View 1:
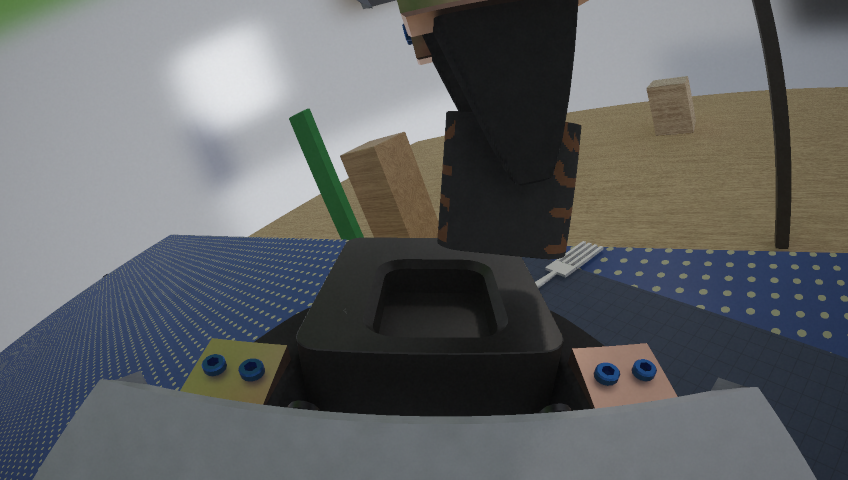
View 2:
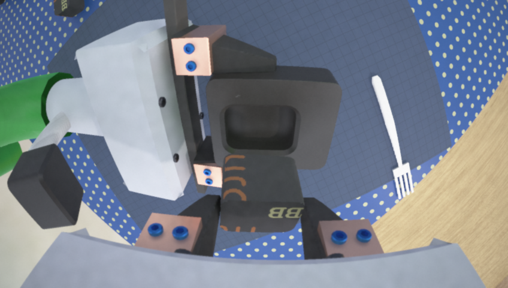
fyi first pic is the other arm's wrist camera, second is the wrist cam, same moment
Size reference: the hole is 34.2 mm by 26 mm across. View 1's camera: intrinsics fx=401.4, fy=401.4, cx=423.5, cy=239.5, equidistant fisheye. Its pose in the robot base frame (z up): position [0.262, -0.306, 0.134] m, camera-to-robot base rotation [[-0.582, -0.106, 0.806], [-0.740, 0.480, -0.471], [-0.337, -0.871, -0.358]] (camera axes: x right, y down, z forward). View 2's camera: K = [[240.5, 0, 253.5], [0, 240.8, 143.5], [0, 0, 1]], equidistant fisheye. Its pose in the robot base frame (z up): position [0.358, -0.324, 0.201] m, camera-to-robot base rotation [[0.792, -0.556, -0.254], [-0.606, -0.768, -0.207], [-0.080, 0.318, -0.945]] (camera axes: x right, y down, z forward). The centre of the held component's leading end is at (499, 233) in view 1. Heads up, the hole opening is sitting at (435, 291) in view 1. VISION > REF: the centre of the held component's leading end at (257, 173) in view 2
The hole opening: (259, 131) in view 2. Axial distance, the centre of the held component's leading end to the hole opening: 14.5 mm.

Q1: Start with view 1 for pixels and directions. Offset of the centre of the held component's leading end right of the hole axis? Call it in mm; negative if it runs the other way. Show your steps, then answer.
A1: Leading end at (499, 233), hole at (435, 291)
Gap along the axis ≈ 14.5 mm
Pushed straight in, it lands at (494, 292)
Its miss has a component of 59.5 px right
Scale that way ≈ 4.33 px/mm
Offset = 59.5 / 4.33 = 13.7 mm
=> 13.7
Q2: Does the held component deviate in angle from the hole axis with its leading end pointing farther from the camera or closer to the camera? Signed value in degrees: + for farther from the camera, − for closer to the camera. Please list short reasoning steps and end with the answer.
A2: If it were straight, the held component would be seen about 71° from end-on
It's seen about 77° from end-on
Its tail end leans 77 - 71 = 6° farther from the camera, so its leading end points closer to the camera
=> -6
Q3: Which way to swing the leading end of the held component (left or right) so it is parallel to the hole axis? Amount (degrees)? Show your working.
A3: Leading end at (499, 233)
10 mm back along its center line: (504, 187)
If it were straight, that would be at (502, 188)
The difference has a component of 2.2 px right
At about 4.68 px/mm, that's 2.2 / 4.68 = 0.5 mm
Its tail end leans asin(0.5 / 10) = 3° that way, so its leading end points left
=> right, 3 deg
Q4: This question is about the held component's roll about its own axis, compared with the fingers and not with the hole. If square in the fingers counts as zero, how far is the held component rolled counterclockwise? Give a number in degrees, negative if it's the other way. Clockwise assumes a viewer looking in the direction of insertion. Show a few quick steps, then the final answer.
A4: Across its leading end, its midline runs from (442, 227) to (554, 238)
Square in the fingers, that would run from (442, 229) to (553, 236)
So it's rolled about 7° clockwise
=> -7
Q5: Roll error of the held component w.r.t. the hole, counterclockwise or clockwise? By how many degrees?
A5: clockwise, 7 deg
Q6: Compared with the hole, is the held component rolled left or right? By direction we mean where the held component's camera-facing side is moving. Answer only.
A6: left
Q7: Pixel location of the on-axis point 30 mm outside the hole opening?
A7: (437, 160)
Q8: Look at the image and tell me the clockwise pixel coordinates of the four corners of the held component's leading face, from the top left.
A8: (448, 213), (543, 222), (570, 261), (434, 248)
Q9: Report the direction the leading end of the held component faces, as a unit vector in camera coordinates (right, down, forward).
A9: [-0.06, 0.96, 0.26]
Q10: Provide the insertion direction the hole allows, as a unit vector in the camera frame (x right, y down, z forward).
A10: [-0.01, 0.94, 0.34]
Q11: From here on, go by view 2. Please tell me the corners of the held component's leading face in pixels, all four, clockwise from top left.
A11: (223, 152), (297, 157), (285, 190), (221, 187)
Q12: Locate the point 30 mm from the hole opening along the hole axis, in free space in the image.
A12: (258, 177)
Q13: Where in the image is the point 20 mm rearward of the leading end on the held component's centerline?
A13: (260, 209)
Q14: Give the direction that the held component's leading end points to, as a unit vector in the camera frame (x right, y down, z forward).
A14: [-0.04, -0.67, 0.74]
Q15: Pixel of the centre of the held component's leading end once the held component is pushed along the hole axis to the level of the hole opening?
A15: (258, 153)
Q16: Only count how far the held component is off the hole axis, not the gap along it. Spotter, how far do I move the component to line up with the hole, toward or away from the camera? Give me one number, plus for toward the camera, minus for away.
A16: +13.8 mm
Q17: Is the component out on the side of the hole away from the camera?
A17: Yes
